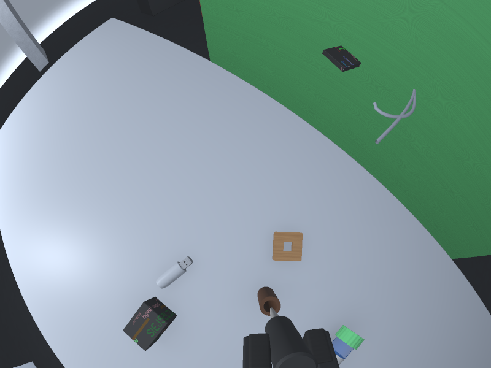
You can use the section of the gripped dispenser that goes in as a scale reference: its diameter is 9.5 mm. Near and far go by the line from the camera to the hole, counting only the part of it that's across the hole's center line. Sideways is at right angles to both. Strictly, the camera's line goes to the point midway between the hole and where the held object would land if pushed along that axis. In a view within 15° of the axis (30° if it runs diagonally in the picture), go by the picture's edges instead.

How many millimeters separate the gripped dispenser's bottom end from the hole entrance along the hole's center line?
Can't tell exactly at this size: probably 0 to 18 mm. A closer look would settle it.
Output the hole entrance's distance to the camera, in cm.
17.7 cm
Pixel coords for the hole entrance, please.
[270, 306]
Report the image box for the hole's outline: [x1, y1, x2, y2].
[263, 300, 277, 312]
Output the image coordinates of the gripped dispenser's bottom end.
[271, 308]
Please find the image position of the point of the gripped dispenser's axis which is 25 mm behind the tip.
[275, 318]
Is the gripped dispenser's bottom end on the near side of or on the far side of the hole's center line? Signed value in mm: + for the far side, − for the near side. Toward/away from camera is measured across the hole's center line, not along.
0
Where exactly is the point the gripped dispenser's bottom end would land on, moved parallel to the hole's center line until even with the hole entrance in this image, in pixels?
[270, 306]
